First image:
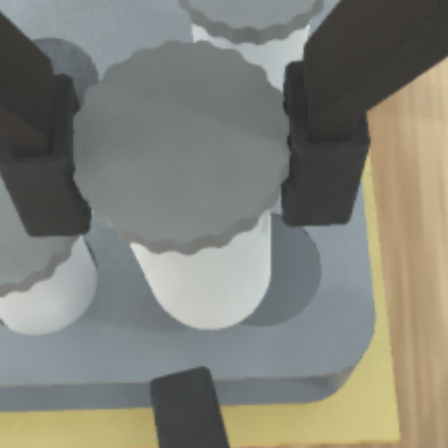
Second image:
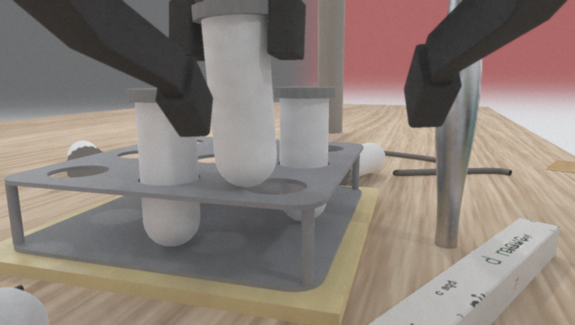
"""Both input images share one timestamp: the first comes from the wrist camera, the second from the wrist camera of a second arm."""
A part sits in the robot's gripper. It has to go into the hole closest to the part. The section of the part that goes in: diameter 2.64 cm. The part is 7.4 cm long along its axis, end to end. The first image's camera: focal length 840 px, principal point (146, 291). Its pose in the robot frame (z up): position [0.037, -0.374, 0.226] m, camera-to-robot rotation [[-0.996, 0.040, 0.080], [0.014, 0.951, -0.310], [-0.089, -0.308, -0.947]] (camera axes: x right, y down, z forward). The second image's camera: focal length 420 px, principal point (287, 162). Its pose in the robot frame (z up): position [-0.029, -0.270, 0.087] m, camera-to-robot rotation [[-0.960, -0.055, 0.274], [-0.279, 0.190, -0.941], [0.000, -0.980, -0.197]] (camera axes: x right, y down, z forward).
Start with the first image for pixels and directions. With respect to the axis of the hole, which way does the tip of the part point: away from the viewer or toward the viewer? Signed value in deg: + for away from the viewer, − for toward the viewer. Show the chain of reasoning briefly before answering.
Tip at (213, 285)
50 mm back along its center line: (193, 201)
If it were straight, that would be at (209, 195)
The difference has a component of 6.4 px toward the viewer
At about 5.27 px/mm, that's 6.4 / 5.27 = 1.2 mm
Its back end leans asin(1.2 / 50) = 1° that way, so its tip points away from the viewer
So: 1
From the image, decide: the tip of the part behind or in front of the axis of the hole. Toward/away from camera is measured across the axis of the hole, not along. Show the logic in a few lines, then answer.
The first image: tip at (213, 285), hole at (259, 267)
The second image: tip at (248, 185), hole at (274, 185)
Let g be the gap along the axis, d the offset away from the first image's camera, and s the offset to the right in the first image
s ≈ -10.4 mm
In the first image it looks -5.3 mm out along the axis: 0.34 g + 0.94 d + 0.07 s = -5.3
In the second image it looks 0.2 mm out along the axis: 0.97 g + 0.23 d - 0.1 s = 0.2
Solving: g = 0.3 mm, d = -5.0 mm
So: In front
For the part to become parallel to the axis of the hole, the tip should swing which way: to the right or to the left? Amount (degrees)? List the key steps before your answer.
Tip at (213, 285)
50 mm back along its center line: (193, 201)
If it were straight, that would be at (209, 195)
The difference has a component of 16.1 px to the left
At about 5.74 px/mm, that's 16.1 / 5.74 = 2.8 mm
Its back end leans asin(2.8 / 50) = 3° that way, so its tip points to the right
So: Left, 3°
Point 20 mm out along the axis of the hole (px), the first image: (263, 235)
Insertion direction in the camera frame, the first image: [0.09, 0.31, 0.95]
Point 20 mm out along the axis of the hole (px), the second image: (274, 140)
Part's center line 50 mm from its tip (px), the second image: (238, 67)
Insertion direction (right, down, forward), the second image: [0.00, 0.98, 0.20]
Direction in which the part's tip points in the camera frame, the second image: [0.06, 0.98, 0.20]
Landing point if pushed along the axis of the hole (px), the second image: (248, 186)
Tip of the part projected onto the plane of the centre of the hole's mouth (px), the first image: (213, 286)
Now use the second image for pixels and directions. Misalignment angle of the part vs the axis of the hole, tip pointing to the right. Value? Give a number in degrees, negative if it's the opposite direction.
4
